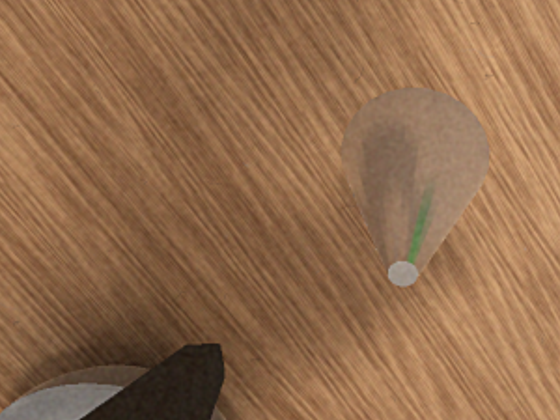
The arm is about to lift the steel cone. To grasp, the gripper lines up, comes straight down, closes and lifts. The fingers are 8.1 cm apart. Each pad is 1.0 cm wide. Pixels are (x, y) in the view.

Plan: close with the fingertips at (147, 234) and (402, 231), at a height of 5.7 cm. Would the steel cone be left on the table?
Yes.
